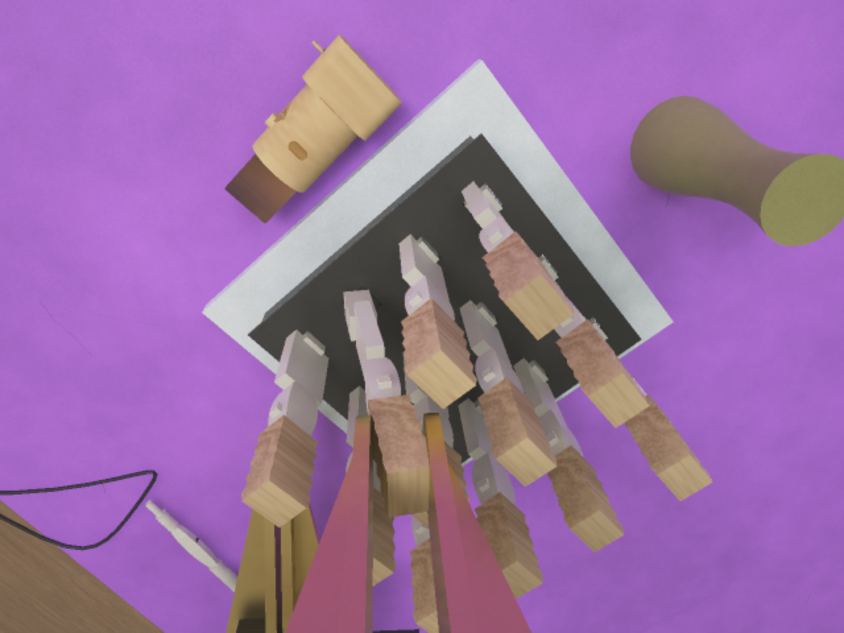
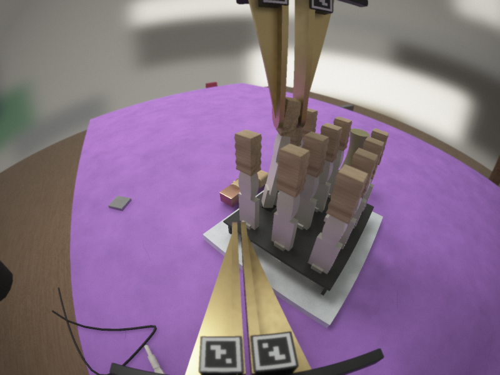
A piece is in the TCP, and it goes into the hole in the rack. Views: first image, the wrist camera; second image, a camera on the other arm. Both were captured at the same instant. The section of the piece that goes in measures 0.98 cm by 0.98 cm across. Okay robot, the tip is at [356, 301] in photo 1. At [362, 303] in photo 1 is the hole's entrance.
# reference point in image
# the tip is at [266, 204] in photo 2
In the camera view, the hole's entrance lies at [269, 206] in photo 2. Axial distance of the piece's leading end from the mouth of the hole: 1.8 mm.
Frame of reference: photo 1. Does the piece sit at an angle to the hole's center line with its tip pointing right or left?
left
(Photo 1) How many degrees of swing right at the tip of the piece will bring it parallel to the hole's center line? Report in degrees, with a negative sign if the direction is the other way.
9
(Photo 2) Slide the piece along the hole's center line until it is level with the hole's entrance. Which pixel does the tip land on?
[266, 205]
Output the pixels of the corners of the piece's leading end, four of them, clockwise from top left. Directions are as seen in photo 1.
[343, 292], [368, 289], [369, 311], [345, 313]
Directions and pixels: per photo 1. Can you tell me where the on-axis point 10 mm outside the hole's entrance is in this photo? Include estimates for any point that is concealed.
[361, 314]
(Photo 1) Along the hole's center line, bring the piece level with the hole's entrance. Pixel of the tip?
[356, 299]
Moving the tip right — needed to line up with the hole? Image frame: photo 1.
yes
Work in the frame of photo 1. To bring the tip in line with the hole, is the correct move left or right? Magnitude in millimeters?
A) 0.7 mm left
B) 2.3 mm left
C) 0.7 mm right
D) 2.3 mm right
D
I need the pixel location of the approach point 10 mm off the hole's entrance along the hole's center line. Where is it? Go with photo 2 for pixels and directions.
[269, 199]
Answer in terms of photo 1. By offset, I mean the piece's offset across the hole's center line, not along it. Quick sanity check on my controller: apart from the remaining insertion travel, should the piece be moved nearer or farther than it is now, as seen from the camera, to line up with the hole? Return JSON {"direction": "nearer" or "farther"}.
{"direction": "farther"}
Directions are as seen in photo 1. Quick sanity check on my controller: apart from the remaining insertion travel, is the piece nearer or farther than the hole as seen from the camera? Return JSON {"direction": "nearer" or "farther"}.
{"direction": "nearer"}
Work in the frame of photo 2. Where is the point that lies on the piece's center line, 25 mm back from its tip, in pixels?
[272, 184]
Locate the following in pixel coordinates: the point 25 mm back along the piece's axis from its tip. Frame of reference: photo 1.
[365, 332]
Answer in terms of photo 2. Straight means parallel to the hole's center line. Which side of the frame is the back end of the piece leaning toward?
Right
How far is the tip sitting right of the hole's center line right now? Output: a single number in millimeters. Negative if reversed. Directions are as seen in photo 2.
-2.5
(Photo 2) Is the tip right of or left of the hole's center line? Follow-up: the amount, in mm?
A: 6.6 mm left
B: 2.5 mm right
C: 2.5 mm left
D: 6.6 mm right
C
